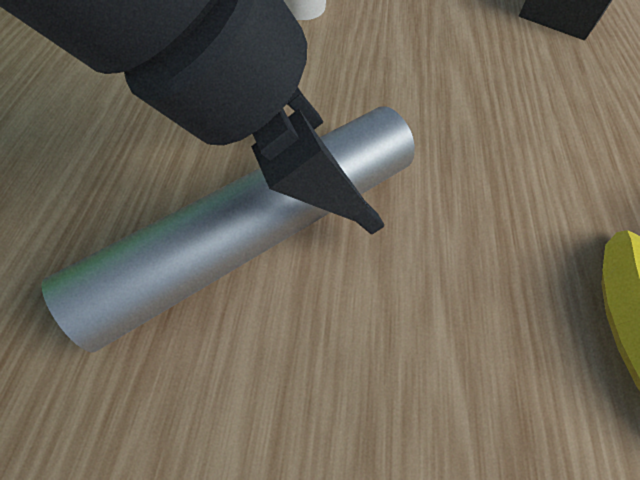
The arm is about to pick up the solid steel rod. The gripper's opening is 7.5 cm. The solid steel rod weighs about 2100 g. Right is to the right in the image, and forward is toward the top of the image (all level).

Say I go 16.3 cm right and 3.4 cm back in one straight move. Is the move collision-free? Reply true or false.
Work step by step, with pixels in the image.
Path of the gripper's tip: (342, 168) to (639, 215)
Height above the table: 2.1 cm to 2.1 cm
After 1.9 cm, a finger hits the solid steel rod at (351, 127).
Answer: false
